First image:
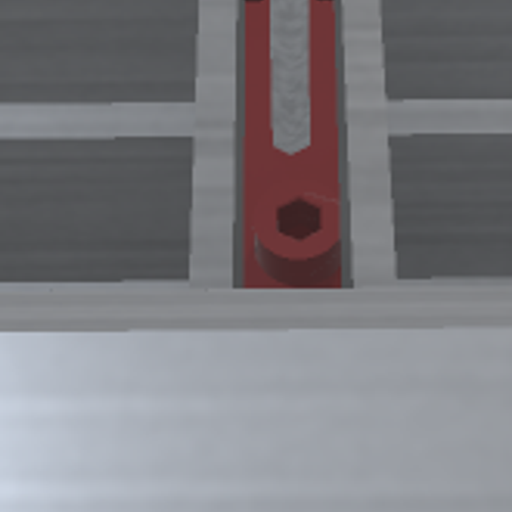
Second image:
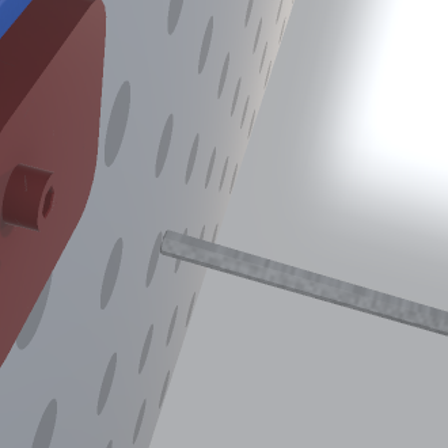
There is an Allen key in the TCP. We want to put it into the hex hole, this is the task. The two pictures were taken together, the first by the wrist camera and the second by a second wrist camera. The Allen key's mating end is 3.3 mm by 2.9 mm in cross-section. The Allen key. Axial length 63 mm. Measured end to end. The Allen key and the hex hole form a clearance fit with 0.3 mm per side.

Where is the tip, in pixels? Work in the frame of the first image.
(291, 138)
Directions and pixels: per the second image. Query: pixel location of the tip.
(163, 241)
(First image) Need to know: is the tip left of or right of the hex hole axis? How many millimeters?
0 mm
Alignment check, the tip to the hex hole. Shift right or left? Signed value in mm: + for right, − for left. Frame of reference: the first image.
0
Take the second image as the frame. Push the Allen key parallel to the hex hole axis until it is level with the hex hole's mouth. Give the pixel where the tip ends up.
(42, 211)
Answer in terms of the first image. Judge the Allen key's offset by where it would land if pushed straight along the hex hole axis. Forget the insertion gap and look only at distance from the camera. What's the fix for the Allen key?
Move it away from the camera.
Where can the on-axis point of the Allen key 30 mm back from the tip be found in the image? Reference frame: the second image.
(389, 307)
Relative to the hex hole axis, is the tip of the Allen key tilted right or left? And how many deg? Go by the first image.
left, 2 deg
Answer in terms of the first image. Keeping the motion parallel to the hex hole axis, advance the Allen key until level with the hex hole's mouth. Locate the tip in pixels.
(297, 240)
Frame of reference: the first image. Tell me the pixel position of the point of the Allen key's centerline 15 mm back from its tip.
(289, 22)
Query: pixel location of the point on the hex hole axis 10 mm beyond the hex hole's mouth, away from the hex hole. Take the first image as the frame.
(294, 148)
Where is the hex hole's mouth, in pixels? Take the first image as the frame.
(298, 218)
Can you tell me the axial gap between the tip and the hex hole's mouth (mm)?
14 mm
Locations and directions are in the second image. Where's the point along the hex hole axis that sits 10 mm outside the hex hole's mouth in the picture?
(131, 223)
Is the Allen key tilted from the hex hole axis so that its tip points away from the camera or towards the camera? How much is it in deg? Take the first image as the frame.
away, 2 deg
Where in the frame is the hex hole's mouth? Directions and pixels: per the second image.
(48, 202)
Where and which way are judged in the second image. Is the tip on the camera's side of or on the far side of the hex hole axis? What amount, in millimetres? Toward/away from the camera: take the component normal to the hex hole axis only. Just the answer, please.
camera's side, 2 mm
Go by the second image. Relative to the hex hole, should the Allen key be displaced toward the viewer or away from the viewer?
Away from the viewer
